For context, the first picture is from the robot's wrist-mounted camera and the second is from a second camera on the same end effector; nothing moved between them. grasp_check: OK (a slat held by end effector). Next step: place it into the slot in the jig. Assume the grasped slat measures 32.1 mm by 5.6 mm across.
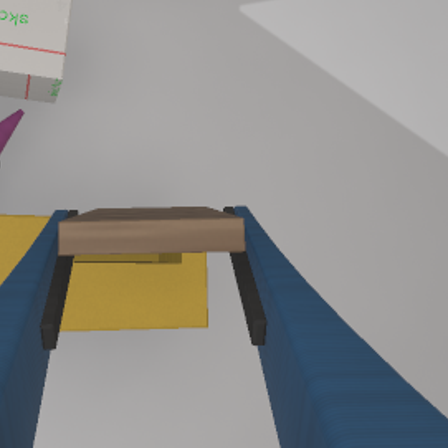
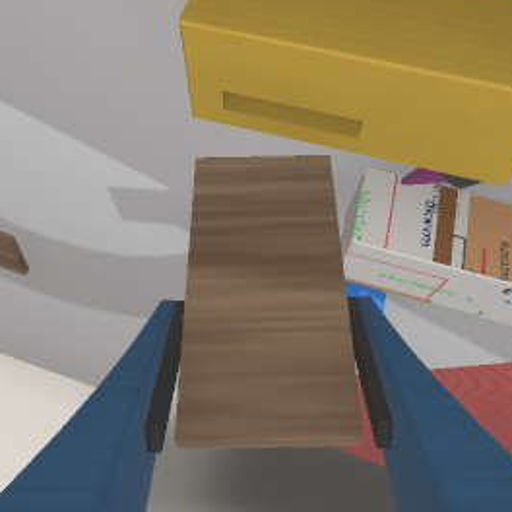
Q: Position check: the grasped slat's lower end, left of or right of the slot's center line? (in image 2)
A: Left
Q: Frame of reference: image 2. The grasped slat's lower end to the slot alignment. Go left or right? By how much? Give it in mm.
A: 3 mm right
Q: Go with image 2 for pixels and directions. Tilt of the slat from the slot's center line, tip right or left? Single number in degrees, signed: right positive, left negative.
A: -14
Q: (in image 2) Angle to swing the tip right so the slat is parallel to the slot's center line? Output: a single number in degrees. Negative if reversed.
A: 14
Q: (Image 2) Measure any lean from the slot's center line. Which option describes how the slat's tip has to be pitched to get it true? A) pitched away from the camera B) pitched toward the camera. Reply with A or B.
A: B
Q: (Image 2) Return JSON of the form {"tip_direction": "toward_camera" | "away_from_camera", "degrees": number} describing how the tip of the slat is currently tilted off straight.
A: {"tip_direction": "away_from_camera", "degrees": 9}
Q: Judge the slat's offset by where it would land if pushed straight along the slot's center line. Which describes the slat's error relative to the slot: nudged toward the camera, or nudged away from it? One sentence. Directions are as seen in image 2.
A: It's nudged away from the camera.
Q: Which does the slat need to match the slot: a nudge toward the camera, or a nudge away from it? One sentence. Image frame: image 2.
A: It needs a nudge toward the camera.
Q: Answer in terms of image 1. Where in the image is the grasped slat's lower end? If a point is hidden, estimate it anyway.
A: (151, 217)
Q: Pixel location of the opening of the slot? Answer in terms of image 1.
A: (129, 251)
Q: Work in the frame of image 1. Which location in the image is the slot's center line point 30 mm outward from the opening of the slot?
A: (157, 252)
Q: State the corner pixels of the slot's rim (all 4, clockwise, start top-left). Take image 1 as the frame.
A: (75, 239), (181, 241), (181, 263), (74, 262)
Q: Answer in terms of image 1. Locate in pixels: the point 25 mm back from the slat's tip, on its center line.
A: (151, 222)
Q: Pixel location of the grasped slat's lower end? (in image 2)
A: (263, 163)
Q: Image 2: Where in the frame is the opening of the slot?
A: (290, 114)
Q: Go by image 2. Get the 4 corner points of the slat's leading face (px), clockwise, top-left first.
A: (195, 157), (330, 154), (328, 169), (198, 171)
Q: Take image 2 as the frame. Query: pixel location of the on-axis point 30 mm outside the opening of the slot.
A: (257, 225)
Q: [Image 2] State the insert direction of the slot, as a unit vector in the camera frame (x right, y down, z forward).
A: [0.25, -0.83, 0.50]
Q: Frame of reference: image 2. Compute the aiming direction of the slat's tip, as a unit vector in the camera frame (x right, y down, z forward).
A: [-0.02, -0.79, 0.61]
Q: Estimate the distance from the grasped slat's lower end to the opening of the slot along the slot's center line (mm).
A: 8
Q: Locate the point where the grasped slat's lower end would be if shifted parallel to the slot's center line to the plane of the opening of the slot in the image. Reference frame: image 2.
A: (271, 135)
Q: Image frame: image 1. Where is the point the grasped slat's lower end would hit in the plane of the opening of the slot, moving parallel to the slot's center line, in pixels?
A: (143, 218)
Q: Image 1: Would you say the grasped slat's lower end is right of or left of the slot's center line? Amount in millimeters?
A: 4 mm right
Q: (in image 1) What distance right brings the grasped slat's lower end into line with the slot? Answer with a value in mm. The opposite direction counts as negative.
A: -4
